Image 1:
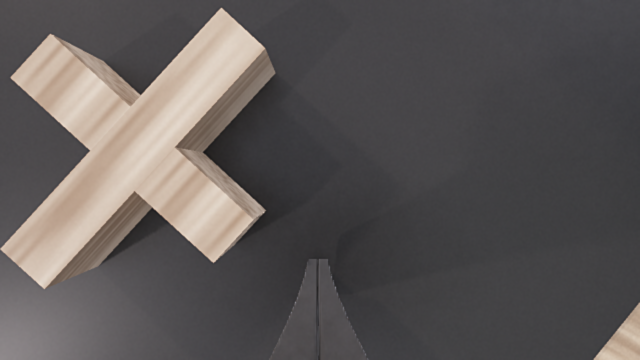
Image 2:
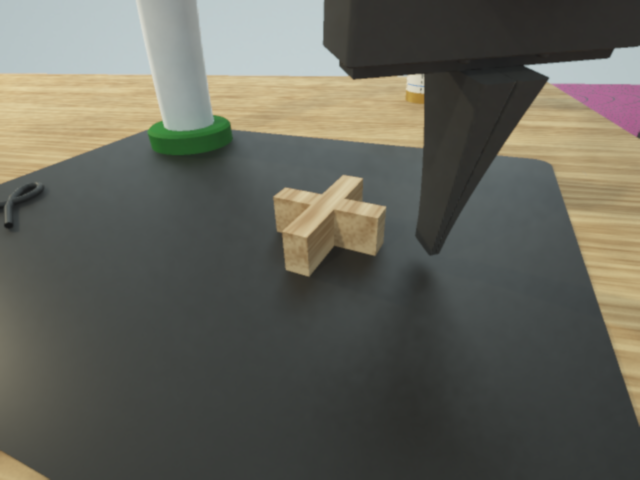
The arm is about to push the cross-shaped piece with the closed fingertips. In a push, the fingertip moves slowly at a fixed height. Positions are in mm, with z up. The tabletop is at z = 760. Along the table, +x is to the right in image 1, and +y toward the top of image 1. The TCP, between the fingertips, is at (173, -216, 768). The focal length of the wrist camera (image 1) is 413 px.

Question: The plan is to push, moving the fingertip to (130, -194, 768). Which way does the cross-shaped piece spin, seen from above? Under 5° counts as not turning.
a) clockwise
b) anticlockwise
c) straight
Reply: a

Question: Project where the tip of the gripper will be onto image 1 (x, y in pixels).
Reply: (172, 210)

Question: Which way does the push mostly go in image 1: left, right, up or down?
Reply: left

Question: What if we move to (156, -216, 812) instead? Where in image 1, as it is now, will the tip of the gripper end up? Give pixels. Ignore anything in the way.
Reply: (228, 348)

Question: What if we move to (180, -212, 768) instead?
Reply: (338, 270)

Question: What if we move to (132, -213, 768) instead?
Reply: (181, 274)
